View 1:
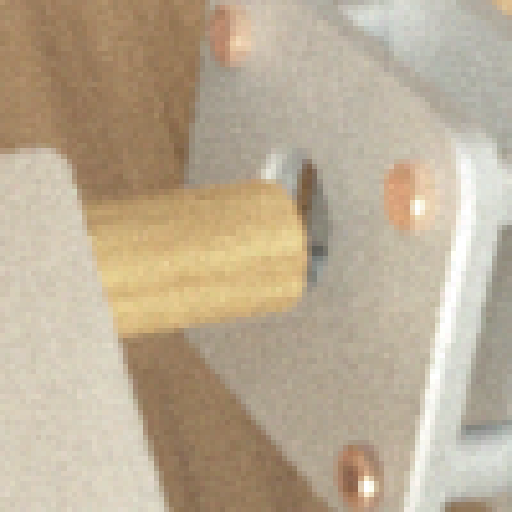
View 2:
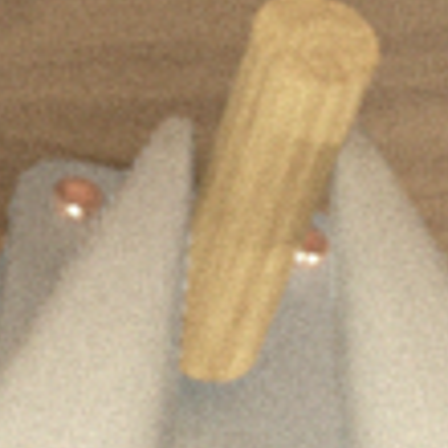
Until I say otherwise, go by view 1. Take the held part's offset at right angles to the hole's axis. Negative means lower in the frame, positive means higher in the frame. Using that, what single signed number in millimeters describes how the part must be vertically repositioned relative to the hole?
+1.6 mm
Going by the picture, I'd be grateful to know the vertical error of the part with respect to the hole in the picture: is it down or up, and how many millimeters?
Down, 1.6 mm
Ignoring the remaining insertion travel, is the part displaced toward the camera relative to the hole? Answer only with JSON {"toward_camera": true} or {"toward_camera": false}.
{"toward_camera": true}
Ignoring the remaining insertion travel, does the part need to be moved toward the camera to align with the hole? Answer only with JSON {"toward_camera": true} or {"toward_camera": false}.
{"toward_camera": false}
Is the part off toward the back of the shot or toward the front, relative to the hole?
Toward the front
